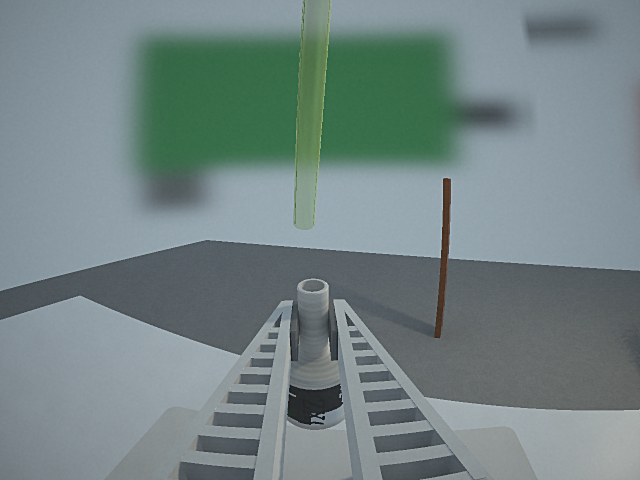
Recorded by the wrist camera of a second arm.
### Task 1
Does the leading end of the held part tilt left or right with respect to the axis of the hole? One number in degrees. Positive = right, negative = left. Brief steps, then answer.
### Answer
Leading end at (304, 223)
50 mm back along its center line: (312, 64)
If it were straight, that would be at (301, 62)
The difference has a component of 11.6 px right
At about 3.71 px/mm, that's 11.6 / 3.71 = 3.1 mm
Its back end leans asin(3.1 / 50) = 4° that way, so its leading end points left
=> -4
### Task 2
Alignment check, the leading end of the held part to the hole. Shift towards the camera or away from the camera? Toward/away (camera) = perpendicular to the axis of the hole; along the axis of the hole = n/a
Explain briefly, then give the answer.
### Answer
Leading end at (304, 223), hole at (312, 285)
Gap along the axis ≈ 27.4 mm
Pushed straight in, it lands at (306, 296)
Its miss has a component of 11.0 px towards the camera
Scale that way ≈ 1.4 px/mm
Offset = 11.0 / 1.4 = 7.9 mm
=> Away
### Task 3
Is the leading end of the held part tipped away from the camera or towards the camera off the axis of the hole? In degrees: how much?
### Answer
18 degrees away
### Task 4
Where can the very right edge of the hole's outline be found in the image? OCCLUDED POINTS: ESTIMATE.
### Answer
(324, 285)
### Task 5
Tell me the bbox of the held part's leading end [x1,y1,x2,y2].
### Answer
[293, 217, 314, 230]
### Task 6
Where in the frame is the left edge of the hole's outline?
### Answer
(300, 285)
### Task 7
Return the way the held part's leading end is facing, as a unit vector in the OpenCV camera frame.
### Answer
[-0.07, 0.77, 0.64]
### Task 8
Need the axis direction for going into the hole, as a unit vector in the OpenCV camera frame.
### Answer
[0.01, 0.93, 0.38]
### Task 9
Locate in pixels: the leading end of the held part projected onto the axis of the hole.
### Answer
(311, 215)
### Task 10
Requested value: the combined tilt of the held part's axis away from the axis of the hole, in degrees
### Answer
18
